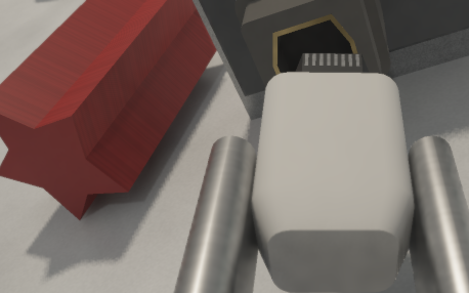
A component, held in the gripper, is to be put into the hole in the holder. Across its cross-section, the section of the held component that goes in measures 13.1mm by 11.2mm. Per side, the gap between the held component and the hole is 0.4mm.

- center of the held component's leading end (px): (332, 85)
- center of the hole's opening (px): (315, 60)
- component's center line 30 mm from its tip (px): (333, 209)
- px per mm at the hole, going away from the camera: 5.5
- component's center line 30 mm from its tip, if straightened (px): (334, 198)
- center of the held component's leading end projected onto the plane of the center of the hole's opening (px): (332, 52)
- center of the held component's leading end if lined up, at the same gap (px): (314, 94)
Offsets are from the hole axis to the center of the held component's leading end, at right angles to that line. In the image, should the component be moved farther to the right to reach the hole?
No
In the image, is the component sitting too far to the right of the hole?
Yes
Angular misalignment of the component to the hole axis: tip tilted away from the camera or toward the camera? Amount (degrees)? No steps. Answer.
toward, 3°
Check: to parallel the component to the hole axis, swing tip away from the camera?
yes
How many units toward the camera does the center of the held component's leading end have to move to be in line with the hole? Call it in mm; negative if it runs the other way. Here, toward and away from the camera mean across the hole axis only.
-2
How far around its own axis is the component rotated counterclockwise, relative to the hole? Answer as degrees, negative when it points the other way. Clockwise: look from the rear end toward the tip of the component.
-18
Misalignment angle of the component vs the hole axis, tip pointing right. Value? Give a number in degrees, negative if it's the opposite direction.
0
